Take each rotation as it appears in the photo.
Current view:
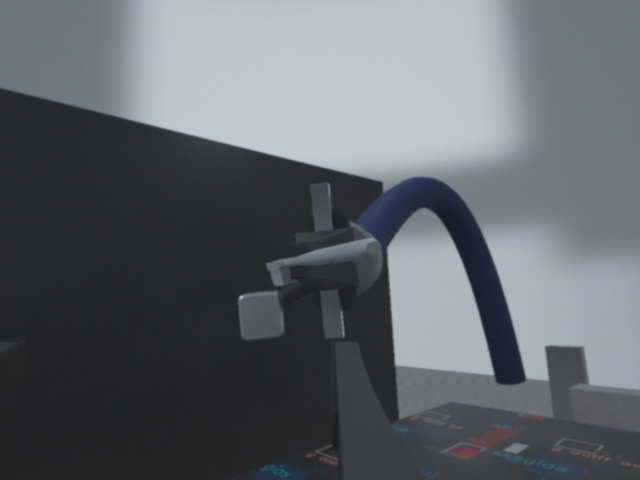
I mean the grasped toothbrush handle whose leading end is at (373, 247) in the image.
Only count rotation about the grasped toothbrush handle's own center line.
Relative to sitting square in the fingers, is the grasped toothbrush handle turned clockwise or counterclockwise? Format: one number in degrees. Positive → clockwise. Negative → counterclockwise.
-9.4
